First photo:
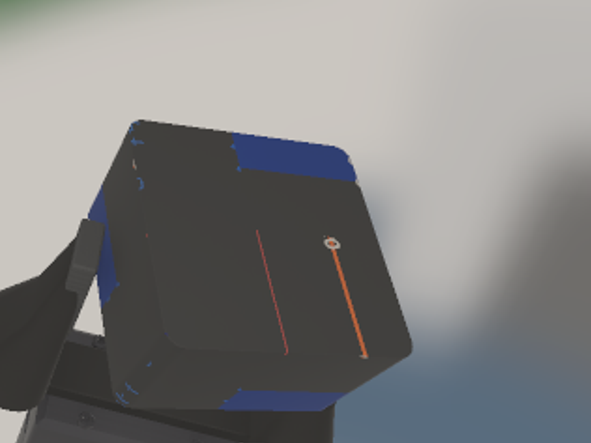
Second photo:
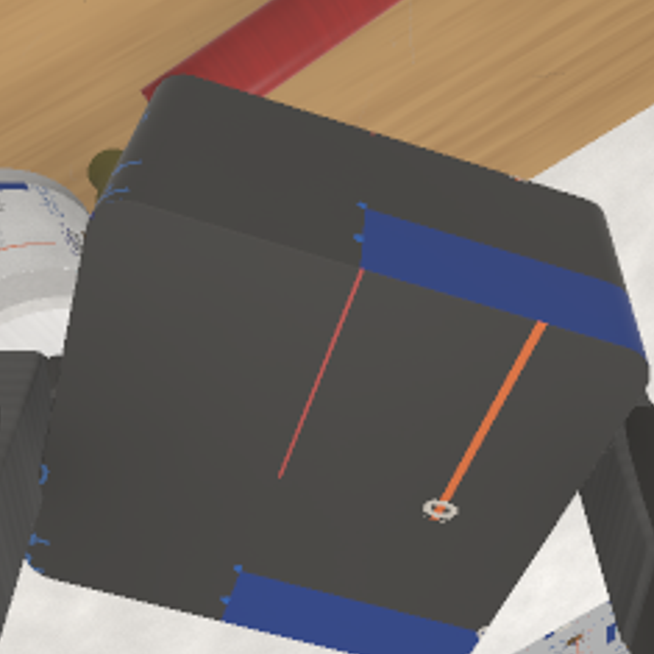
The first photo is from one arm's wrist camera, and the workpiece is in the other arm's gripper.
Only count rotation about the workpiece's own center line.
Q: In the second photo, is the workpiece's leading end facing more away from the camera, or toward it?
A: Away

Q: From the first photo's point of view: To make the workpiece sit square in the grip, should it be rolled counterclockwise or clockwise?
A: Clockwise

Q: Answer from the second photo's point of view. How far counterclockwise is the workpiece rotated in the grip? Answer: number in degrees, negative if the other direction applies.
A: -16

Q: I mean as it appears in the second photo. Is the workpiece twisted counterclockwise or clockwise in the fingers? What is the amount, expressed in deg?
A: 16° clockwise

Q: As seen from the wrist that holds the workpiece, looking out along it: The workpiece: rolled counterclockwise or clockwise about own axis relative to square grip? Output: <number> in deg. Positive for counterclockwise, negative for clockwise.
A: -16
